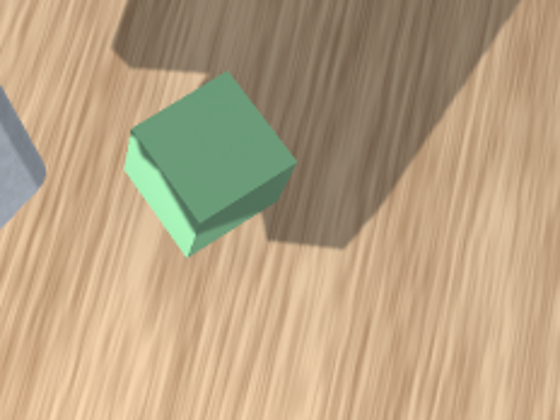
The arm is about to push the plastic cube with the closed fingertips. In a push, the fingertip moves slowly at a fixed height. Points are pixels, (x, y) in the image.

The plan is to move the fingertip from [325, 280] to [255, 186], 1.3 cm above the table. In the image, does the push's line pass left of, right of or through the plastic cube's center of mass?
Right of it

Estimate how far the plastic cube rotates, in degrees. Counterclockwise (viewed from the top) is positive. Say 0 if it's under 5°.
15
